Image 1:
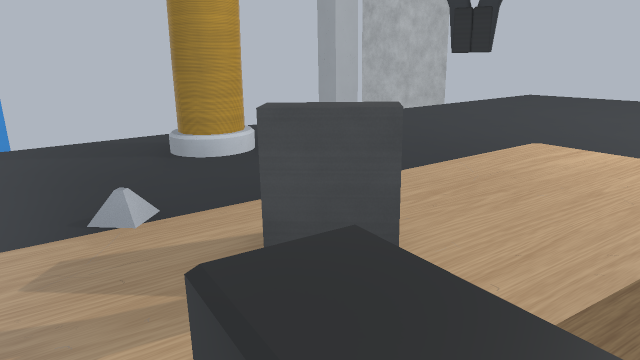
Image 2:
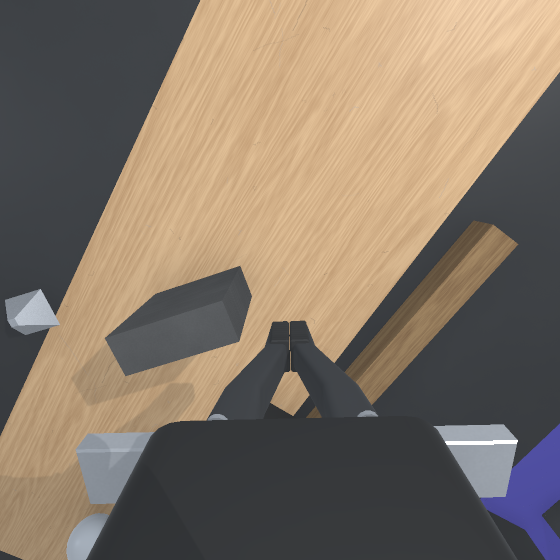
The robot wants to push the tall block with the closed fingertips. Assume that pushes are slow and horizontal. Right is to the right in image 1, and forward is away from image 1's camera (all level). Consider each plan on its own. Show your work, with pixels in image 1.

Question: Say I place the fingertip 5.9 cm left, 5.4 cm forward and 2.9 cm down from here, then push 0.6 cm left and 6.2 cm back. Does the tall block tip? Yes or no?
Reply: Center of mass: (331, 175)
Path: (336, 106) to (328, 121)
The push is 6.6 cm up, and the edge of the base is 1.2 cm past the center of mass.
Tipping takes table friction over about 0.2, and most tables have more.
Answer: Yes

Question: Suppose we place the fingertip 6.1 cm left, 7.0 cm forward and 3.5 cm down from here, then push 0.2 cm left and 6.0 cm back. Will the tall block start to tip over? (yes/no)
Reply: Center of mass: (331, 175)
Path: (331, 113) to (329, 128)
The push is 6.0 cm up, and the edge of the base is 1.2 cm past the center of mass.
Tipping takes table friction over about 0.2, and most tables have more.
Answer: yes
